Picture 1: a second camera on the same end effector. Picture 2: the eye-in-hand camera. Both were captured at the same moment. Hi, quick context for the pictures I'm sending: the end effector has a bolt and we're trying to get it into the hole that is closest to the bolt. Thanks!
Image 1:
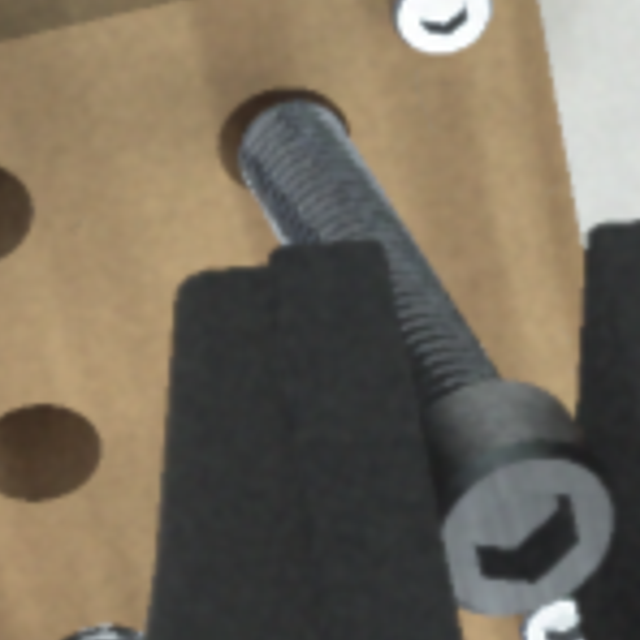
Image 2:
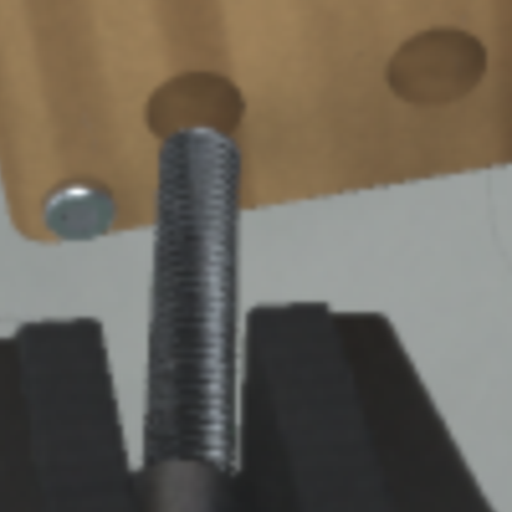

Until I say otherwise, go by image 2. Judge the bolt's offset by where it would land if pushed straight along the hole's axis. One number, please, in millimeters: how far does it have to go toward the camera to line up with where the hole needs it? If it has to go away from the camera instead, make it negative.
+1.7 mm
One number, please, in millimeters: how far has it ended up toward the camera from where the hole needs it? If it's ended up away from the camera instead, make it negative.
-1.7 mm
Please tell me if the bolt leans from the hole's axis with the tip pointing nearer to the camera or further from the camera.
Nearer
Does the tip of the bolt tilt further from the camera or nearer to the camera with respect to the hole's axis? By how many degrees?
4.3° nearer
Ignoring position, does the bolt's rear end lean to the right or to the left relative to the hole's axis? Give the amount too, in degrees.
9.9° left
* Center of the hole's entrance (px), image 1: x=283, y=142
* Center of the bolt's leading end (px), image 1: x=289, y=146
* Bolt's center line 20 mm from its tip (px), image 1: x=410, y=346
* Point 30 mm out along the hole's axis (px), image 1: x=374, y=521
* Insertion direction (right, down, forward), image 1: [-0.10, -0.48, 0.87]
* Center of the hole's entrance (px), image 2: x=194, y=110
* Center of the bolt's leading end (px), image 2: x=199, y=152
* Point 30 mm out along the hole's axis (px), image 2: x=257, y=418
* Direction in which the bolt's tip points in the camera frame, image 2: [0.11, -0.67, 0.74]
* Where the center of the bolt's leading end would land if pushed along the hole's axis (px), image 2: x=194, y=128
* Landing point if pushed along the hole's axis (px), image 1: x=282, y=116
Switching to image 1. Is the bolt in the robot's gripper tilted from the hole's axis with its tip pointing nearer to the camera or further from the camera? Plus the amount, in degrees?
4.4° further
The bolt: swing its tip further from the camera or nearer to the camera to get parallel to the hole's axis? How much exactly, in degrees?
4.4° nearer
